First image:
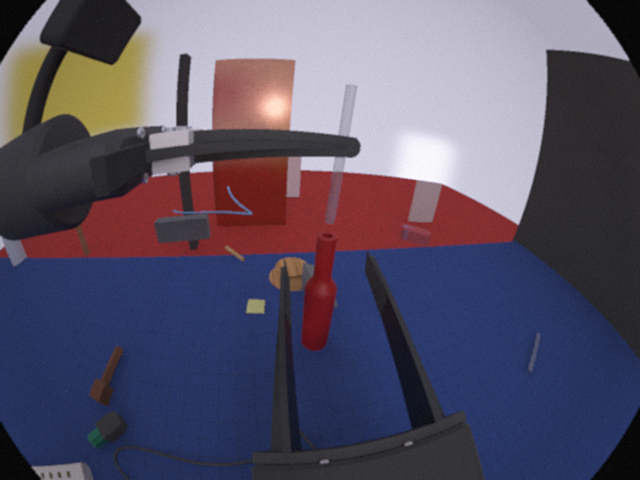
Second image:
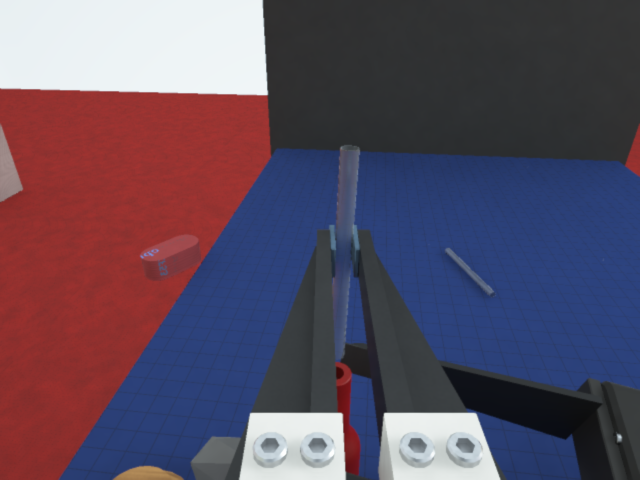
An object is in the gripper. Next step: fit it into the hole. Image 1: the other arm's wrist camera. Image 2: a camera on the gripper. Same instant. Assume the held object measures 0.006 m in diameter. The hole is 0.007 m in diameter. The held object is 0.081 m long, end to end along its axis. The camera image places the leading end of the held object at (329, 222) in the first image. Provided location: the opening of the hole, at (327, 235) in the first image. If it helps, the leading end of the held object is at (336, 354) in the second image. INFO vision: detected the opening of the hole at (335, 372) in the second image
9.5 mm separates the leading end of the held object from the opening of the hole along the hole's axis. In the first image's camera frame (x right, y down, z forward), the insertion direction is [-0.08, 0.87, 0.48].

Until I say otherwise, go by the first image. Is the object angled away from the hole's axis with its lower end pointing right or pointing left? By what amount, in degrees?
3° left
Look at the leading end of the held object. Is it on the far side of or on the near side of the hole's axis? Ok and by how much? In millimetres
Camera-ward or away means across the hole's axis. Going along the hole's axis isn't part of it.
0 mm
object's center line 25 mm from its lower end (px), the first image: (336, 183)
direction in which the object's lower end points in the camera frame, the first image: [-0.13, 0.86, 0.50]
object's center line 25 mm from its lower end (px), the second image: (340, 300)
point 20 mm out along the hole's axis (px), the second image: (336, 334)
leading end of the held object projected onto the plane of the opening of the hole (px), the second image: (336, 372)
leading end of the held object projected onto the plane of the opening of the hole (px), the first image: (327, 235)
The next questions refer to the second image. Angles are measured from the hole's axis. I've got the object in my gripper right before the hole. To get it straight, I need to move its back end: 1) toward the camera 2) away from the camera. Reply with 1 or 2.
1
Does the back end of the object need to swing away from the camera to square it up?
No
